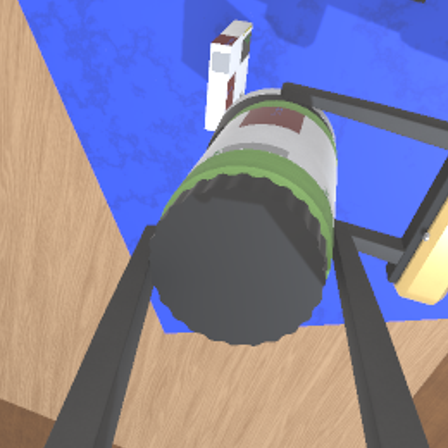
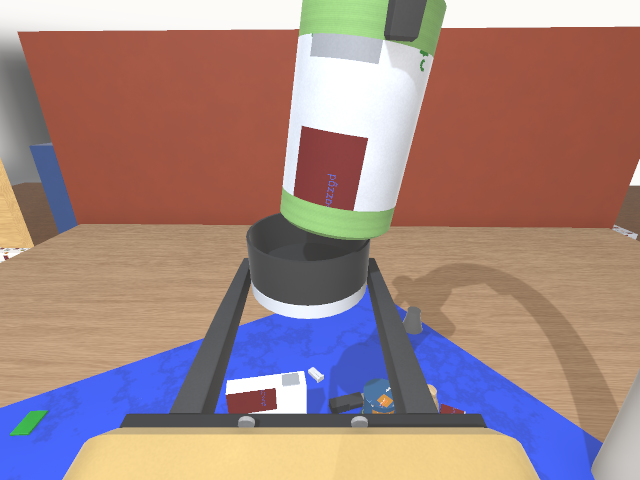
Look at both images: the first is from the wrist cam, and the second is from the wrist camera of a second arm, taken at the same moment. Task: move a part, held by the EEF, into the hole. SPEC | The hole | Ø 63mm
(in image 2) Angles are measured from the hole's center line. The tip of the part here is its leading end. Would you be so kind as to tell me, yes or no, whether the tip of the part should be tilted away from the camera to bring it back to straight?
Yes
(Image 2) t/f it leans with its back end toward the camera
false
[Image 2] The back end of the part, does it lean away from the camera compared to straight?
Yes
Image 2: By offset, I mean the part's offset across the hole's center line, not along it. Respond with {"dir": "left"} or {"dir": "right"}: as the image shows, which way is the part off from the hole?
{"dir": "right"}
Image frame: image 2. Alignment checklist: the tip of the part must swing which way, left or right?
right
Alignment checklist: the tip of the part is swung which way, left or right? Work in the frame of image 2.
left
